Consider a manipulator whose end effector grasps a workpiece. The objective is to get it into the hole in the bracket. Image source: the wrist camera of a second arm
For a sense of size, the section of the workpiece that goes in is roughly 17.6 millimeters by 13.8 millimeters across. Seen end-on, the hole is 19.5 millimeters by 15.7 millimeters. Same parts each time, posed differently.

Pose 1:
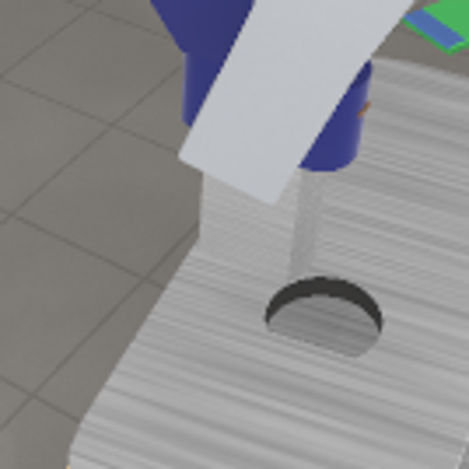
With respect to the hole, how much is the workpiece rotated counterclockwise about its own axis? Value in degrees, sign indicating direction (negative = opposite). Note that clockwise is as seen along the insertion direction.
-3
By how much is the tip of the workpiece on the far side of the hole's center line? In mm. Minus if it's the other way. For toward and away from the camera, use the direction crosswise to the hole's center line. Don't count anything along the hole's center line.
-5.2
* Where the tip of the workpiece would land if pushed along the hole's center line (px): (256, 340)
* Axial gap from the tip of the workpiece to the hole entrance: 20.5 mm

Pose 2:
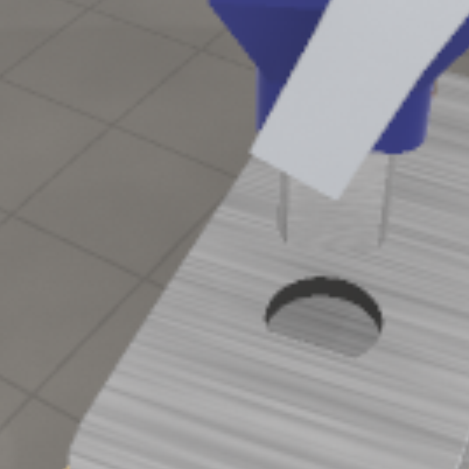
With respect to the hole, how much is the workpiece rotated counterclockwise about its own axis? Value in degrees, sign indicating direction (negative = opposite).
18
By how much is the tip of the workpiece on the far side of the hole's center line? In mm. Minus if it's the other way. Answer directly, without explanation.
8.2
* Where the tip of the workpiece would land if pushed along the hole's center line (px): (329, 283)
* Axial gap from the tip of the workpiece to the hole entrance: 13.0 mm

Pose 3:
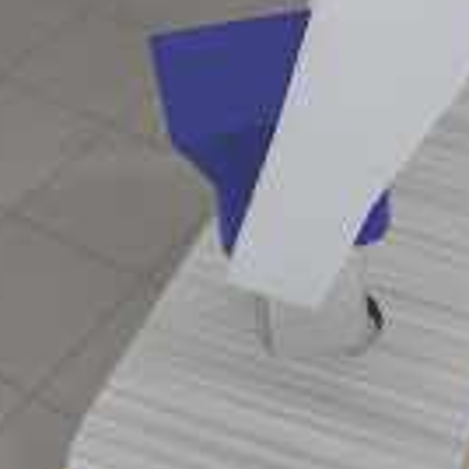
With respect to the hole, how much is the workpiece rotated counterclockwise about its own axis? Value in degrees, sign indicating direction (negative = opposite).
33
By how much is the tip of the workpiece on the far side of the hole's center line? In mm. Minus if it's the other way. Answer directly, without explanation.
-4.6
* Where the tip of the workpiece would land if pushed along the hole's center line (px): (312, 339)
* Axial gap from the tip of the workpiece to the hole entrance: 2.1 mm

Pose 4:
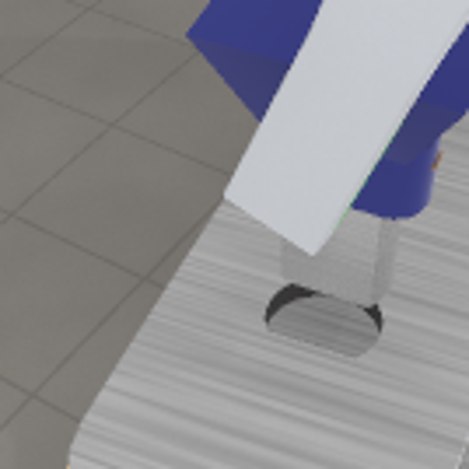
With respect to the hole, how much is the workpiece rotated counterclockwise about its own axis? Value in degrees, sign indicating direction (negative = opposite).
0
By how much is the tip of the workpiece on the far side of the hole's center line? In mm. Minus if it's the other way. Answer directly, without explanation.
-0.5
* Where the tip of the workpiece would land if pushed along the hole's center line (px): (334, 322)
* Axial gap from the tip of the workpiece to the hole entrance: 11.6 mm

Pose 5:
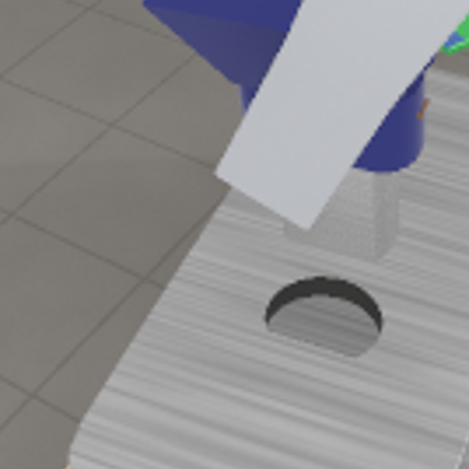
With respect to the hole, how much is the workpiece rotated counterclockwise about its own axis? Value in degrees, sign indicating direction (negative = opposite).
0
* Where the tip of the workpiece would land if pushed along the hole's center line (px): (335, 319)
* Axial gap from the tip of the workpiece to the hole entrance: 20.6 mm
